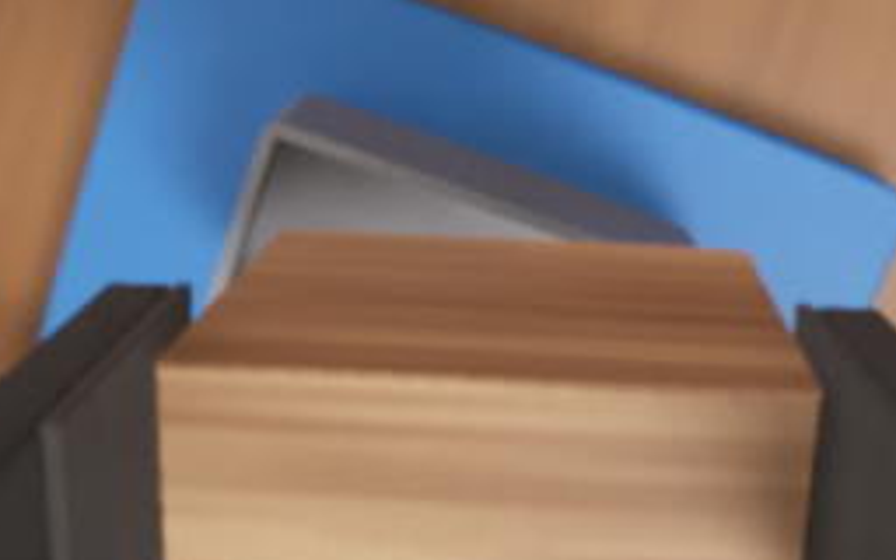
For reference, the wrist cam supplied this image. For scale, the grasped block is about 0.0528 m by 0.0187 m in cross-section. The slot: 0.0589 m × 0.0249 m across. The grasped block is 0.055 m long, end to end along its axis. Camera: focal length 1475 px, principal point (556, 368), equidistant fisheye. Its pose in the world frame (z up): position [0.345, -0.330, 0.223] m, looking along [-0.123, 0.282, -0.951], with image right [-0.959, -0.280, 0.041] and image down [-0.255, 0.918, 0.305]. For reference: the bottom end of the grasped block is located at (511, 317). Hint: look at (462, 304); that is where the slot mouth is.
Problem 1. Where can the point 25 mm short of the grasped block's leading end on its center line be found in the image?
(500, 382)
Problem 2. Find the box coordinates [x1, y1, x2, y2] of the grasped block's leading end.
[287, 232, 742, 402]
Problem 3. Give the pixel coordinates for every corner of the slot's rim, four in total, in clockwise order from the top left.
(275, 136), (711, 293), (639, 463), (215, 317)
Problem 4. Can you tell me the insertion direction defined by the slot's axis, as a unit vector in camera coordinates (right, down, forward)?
[-0.04, -0.31, 0.95]
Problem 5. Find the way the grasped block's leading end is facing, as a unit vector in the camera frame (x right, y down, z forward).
[0.01, -0.28, 0.96]
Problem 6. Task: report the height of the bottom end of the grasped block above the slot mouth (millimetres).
19.2
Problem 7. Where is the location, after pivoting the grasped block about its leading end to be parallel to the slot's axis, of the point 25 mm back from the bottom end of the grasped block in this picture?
(514, 387)
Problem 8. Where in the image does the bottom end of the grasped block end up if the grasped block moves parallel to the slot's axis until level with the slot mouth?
(509, 276)
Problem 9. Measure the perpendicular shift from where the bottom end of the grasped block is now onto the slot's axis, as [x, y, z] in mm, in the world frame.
[4.8, 5.2, 0.0]
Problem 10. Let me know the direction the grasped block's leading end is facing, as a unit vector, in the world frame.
[-0.06, 0.01, -1.00]
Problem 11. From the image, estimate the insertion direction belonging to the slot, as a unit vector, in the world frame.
[0.00, 0.00, -1.00]
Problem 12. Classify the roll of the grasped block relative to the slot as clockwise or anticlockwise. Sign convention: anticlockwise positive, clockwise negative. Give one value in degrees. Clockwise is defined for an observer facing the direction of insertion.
18
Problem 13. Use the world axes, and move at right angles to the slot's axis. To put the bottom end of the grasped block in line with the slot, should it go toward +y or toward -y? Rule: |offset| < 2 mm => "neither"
+y
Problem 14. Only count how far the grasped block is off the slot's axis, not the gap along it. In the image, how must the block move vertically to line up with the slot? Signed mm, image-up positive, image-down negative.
-3.6 mm
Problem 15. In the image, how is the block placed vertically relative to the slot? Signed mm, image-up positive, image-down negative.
+3.6 mm
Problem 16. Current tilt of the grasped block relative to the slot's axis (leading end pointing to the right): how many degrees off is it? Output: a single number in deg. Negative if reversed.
3
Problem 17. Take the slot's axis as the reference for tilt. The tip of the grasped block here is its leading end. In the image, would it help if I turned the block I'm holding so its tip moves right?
No
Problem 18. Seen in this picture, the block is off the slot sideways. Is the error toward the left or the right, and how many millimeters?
Toward the right, 6.0 mm
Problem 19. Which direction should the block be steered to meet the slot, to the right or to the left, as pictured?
It should be steered to the left.
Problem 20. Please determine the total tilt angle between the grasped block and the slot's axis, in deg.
3
